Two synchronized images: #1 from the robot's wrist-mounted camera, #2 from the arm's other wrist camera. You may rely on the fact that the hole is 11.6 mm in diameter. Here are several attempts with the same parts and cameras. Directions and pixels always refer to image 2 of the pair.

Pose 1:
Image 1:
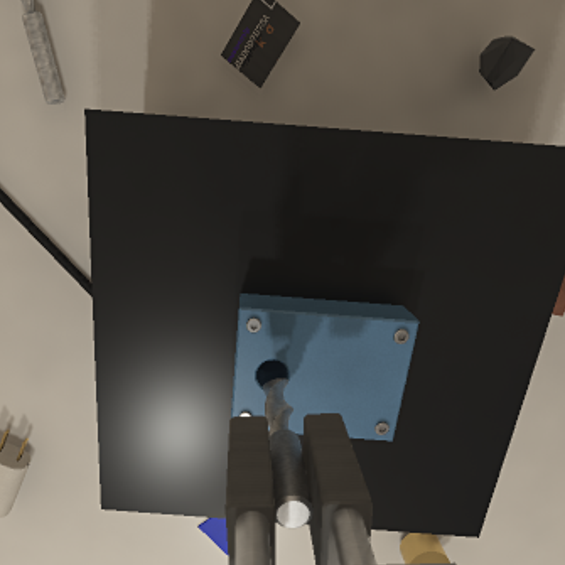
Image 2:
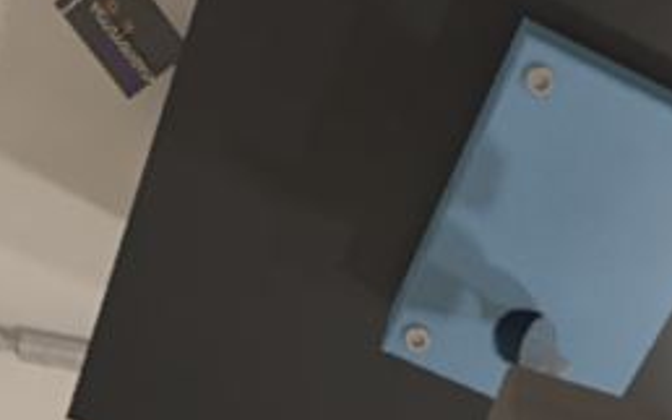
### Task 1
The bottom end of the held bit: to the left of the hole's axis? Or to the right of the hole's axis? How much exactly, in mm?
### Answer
4 mm right
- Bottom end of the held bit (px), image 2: (542, 339)
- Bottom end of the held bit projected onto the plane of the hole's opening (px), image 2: (542, 338)
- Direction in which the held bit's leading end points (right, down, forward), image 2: [0.02, -0.48, 0.88]
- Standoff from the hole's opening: 0 mm

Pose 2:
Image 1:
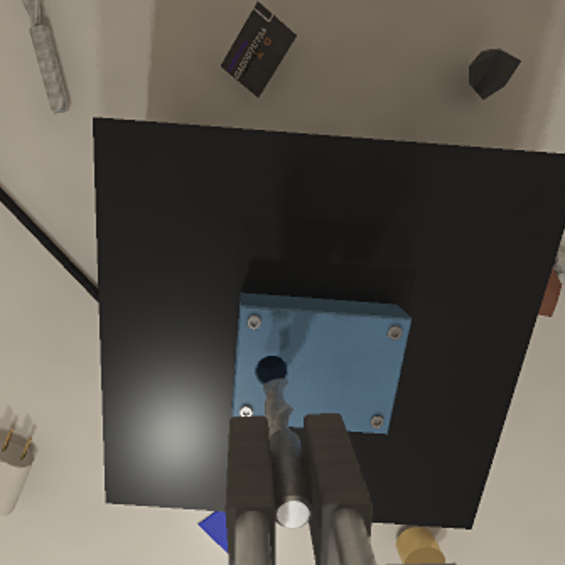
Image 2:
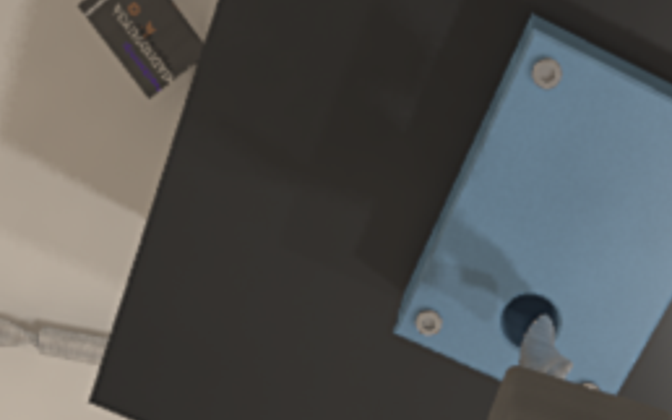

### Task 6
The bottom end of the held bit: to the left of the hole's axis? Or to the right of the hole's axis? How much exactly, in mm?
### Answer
2 mm right
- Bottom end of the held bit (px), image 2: (542, 339)
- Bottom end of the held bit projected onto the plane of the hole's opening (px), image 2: (541, 321)
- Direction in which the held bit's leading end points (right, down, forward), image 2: [0.02, -0.48, 0.88]
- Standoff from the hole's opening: 10 mm

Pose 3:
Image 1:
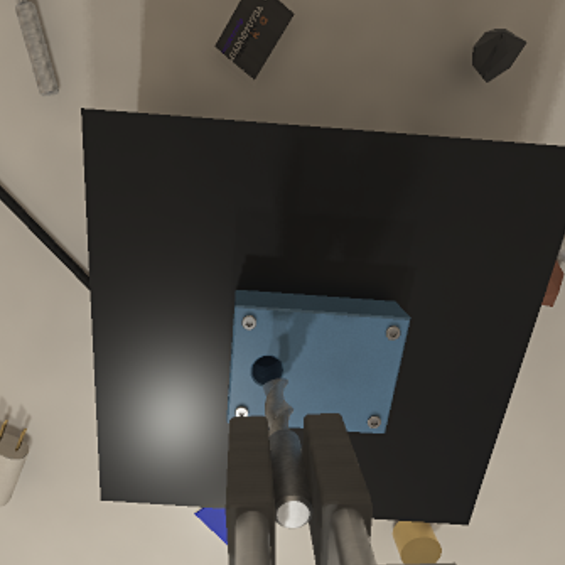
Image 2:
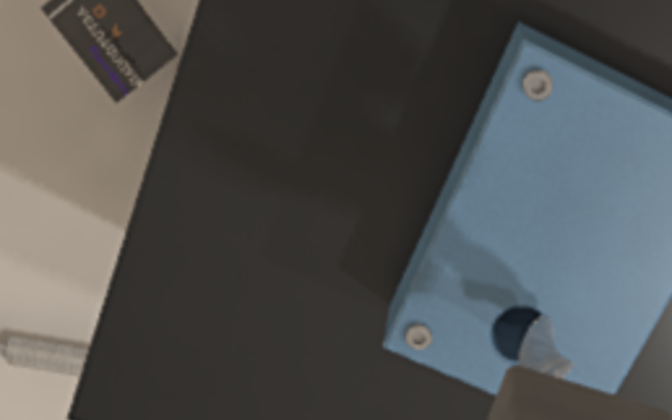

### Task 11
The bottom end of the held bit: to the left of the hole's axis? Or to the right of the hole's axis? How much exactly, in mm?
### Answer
4 mm right
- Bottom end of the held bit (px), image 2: (542, 339)
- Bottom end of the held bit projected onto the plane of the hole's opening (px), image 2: (540, 327)
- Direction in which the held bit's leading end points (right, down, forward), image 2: [0.02, -0.48, 0.88]
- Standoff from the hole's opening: 6 mm

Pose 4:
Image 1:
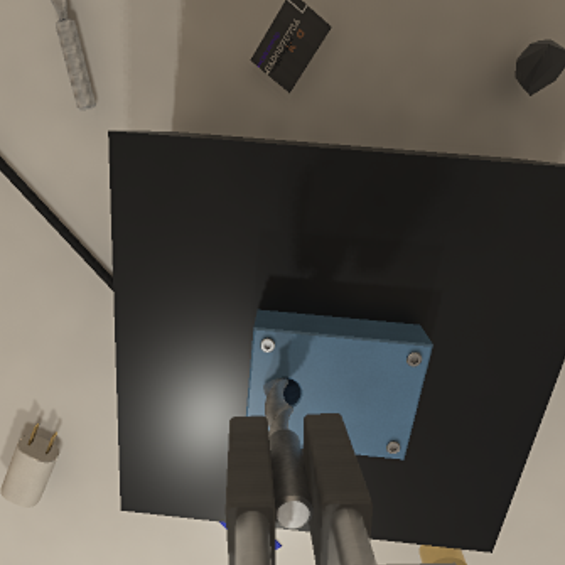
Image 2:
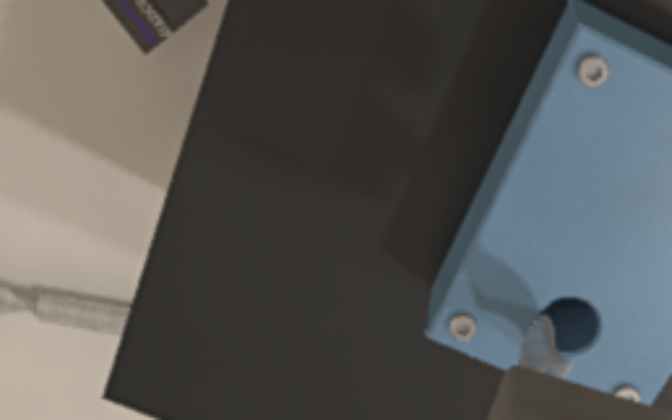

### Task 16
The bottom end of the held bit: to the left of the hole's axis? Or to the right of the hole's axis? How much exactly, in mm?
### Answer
5 mm left
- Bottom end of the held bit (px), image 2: (542, 339)
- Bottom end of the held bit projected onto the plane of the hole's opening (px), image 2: (541, 335)
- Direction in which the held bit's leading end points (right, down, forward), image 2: [0.02, -0.48, 0.88]
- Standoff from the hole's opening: 1 mm

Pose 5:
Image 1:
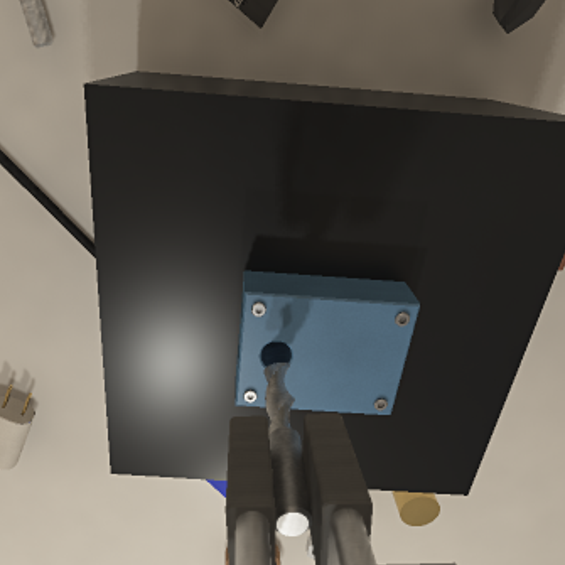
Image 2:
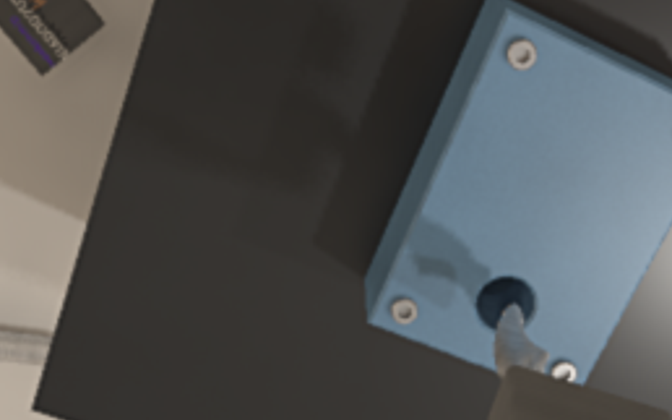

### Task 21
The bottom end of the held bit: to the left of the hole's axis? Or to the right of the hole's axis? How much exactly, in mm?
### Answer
0 mm
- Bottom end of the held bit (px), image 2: (511, 327)
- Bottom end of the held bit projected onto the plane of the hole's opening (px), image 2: (504, 306)
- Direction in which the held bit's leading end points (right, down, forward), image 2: [-0.09, -0.52, 0.85]
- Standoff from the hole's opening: 10 mm
